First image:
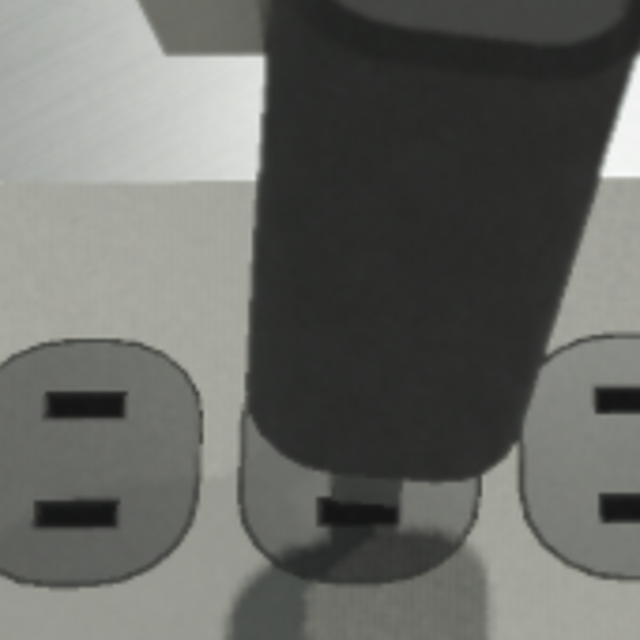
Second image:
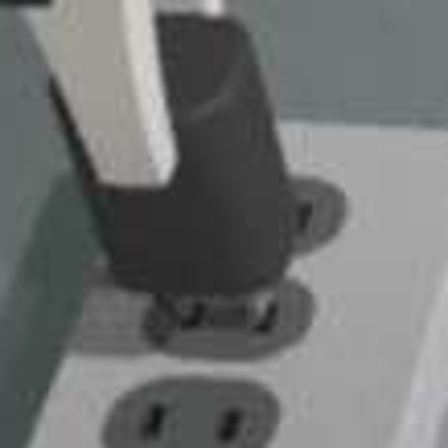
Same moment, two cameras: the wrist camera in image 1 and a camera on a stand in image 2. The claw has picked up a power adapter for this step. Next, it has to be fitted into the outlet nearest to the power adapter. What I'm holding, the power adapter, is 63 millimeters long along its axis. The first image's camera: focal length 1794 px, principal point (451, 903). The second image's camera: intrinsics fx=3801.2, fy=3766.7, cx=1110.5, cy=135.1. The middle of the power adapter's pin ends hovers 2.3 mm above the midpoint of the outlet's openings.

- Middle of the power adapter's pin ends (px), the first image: (366, 441)
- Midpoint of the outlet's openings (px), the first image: (359, 456)
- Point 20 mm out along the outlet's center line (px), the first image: (348, 314)
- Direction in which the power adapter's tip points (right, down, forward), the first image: [-0.15, 0.34, 0.93]
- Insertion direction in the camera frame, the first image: [0.00, 0.38, 0.92]
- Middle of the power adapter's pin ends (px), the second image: (225, 308)
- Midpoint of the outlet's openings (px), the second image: (228, 316)
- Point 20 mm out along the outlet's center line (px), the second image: (214, 229)
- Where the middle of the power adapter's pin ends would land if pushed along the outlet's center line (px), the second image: (227, 319)
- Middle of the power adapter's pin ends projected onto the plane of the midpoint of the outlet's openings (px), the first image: (367, 456)
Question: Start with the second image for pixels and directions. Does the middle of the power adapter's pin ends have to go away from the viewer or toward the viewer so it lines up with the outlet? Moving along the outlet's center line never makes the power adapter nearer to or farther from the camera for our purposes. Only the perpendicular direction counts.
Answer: Away
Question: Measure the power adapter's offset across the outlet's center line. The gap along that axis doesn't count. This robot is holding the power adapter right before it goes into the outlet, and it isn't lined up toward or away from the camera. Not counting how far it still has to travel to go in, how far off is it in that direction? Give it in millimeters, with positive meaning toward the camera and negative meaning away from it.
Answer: +0.7 mm
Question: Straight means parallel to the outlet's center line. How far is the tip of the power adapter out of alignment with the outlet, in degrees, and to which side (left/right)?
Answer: 5 degrees, right
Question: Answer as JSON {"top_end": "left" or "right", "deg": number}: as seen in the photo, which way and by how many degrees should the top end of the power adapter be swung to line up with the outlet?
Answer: {"top_end": "right", "deg": 5}
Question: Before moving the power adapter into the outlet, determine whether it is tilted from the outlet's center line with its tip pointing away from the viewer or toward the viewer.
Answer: Away
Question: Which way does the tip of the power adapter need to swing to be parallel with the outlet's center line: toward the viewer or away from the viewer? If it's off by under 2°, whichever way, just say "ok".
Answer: Toward
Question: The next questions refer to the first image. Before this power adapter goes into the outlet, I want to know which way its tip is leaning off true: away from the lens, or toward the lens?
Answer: Away from the lens
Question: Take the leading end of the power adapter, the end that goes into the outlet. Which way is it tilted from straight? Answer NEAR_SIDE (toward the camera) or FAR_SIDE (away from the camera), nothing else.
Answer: FAR_SIDE
